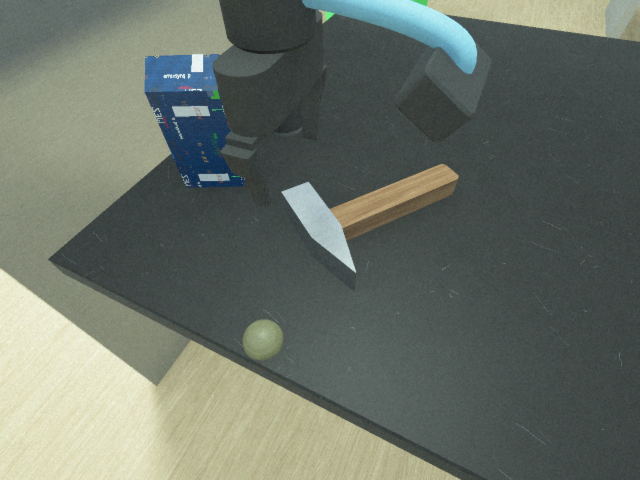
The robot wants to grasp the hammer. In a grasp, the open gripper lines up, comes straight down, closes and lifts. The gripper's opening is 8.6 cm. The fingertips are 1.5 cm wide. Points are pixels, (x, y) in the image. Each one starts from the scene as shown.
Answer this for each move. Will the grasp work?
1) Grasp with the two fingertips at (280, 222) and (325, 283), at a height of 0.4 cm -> No
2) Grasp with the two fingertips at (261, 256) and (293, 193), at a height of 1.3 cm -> No
